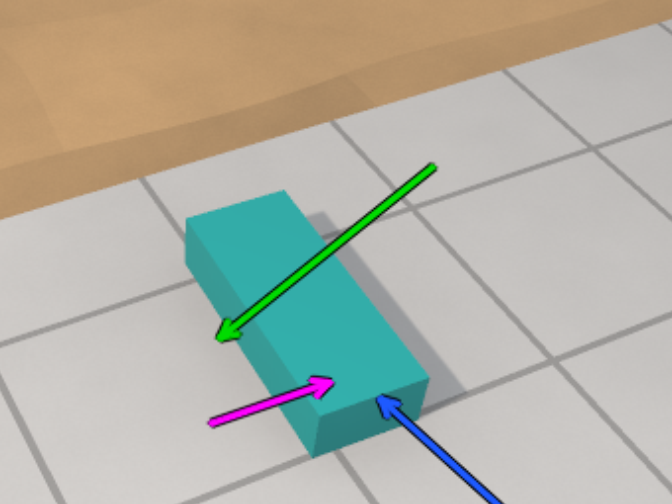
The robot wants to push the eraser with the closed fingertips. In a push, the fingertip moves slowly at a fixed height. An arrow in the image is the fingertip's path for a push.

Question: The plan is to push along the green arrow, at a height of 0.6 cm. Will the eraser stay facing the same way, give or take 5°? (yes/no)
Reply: no
